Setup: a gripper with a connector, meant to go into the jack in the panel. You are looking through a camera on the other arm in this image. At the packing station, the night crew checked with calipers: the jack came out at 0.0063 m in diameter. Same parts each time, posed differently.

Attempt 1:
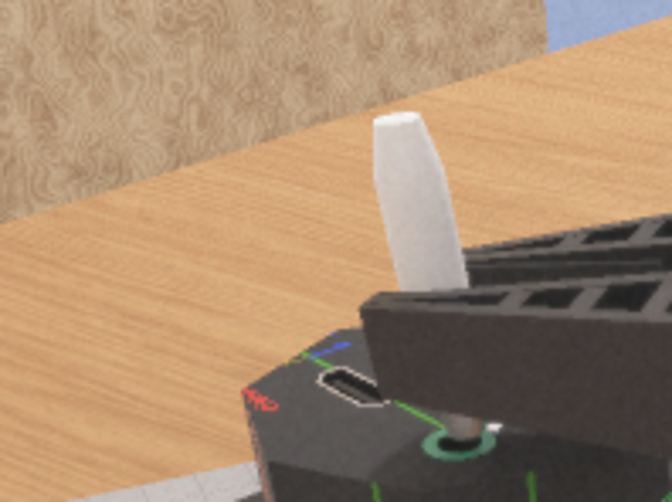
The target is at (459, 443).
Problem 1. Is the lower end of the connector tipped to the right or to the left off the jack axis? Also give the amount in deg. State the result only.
5° right

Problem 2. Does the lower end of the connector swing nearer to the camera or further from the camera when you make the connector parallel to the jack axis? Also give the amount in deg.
4° further

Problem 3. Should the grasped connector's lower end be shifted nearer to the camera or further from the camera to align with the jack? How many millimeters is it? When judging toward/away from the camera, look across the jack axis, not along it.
0.7 mm further

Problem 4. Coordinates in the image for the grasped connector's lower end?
(467, 435)

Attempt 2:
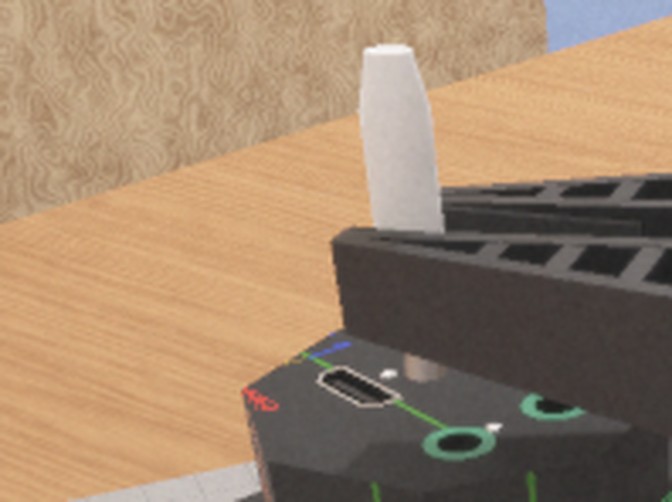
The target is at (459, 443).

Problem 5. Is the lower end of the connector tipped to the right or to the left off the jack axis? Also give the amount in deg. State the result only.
1° left

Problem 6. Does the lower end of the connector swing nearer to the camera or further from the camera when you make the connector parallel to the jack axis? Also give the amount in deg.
3° further

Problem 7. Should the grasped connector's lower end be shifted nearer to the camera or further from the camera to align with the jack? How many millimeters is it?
3.5 mm nearer

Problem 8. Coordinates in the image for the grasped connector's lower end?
(426, 379)

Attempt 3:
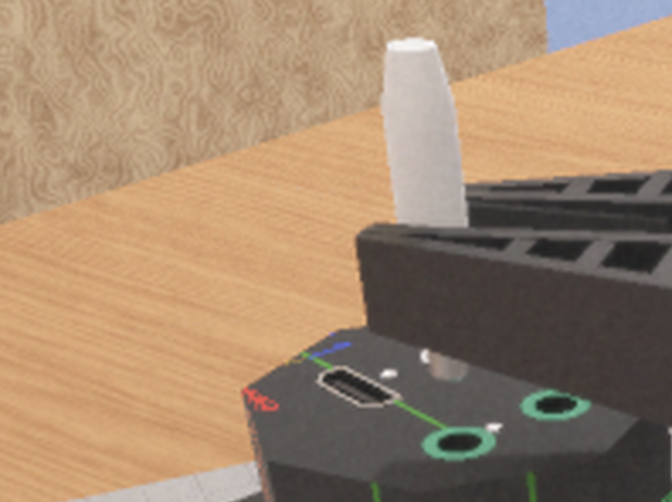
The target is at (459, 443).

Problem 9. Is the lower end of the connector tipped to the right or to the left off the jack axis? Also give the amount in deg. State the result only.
0°

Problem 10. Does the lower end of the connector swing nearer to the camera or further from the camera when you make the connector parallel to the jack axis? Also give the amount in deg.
0°

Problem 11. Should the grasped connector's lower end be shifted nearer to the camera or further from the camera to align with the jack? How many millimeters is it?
0.0 mm

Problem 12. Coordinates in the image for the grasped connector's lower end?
(451, 376)

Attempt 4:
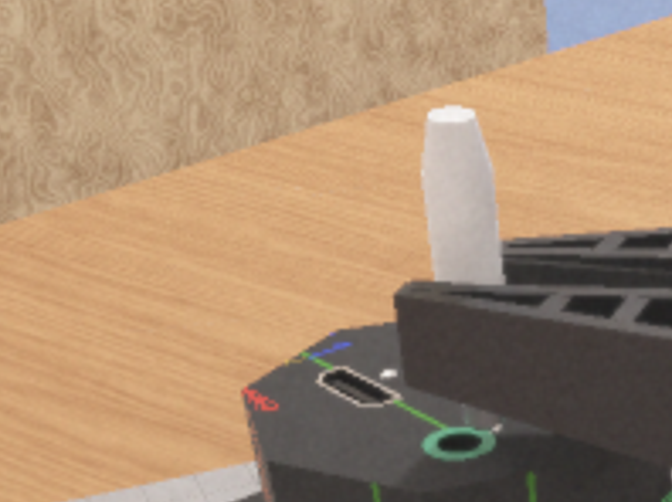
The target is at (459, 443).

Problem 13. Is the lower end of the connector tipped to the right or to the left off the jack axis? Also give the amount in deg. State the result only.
0°

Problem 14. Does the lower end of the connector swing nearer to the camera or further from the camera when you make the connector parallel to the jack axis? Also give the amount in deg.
3° nearer

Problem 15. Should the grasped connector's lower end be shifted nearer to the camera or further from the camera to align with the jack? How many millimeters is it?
0.5 mm nearer

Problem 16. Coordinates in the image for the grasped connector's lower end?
(484, 424)

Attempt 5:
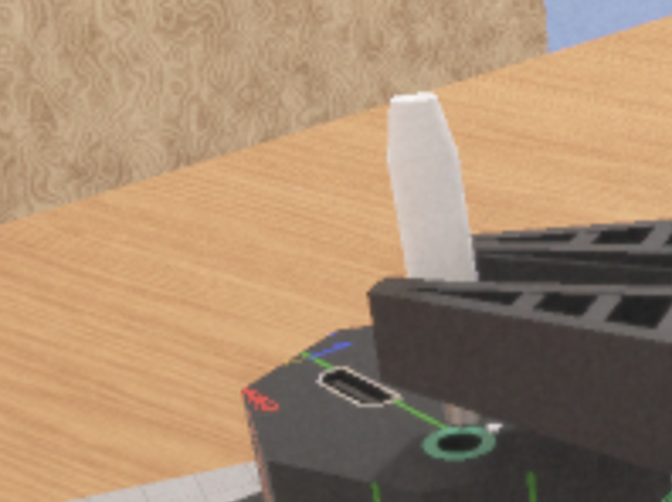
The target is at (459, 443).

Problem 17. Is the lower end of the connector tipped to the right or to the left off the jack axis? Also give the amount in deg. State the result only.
2° right

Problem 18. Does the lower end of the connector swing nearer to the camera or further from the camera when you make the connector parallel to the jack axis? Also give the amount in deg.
7° further

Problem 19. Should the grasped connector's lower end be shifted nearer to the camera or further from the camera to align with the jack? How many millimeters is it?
0.6 mm further

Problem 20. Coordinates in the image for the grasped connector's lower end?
(466, 423)

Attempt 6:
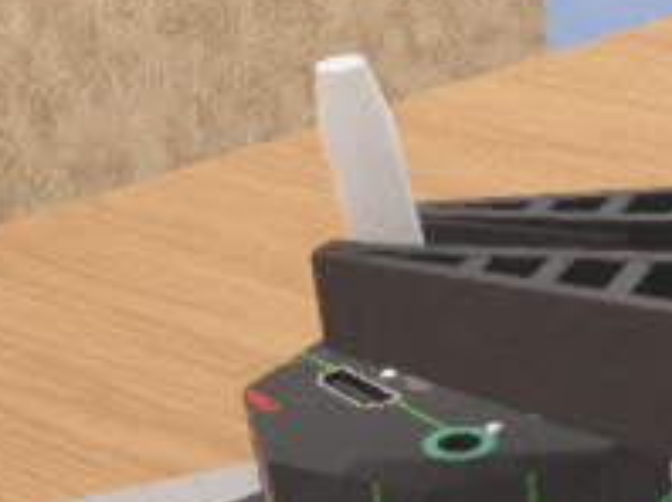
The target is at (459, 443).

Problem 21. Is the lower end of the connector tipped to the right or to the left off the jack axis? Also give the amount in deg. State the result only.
7° right

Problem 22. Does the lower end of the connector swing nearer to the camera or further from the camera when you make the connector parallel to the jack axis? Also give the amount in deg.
2° nearer

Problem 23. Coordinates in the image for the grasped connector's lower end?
(425, 385)

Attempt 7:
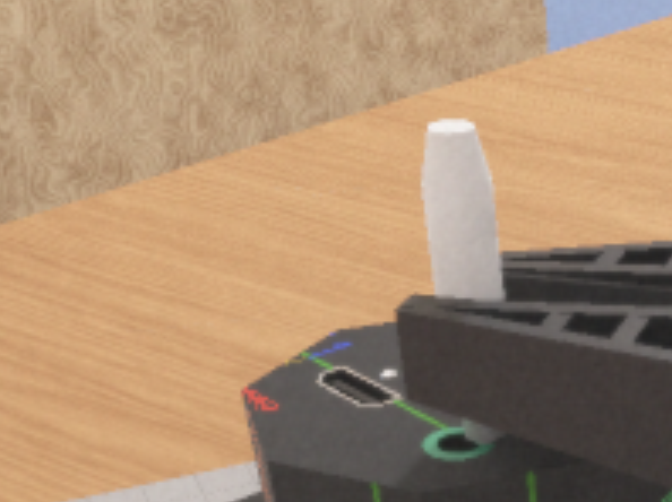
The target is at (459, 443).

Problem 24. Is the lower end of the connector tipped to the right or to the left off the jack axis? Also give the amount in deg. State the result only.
0°

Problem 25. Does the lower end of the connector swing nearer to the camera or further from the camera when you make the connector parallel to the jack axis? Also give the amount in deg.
0°

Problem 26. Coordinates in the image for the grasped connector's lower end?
(485, 438)

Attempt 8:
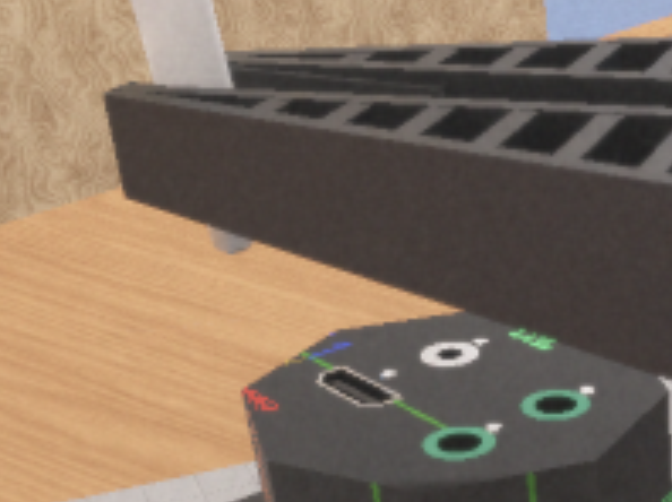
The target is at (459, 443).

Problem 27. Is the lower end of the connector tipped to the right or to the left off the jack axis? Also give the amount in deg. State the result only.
3° right

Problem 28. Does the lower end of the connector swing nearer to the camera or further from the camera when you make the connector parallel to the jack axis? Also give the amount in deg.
6° nearer

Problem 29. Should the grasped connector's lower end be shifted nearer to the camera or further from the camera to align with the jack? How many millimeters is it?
11.5 mm nearer

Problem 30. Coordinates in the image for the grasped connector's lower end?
(235, 247)
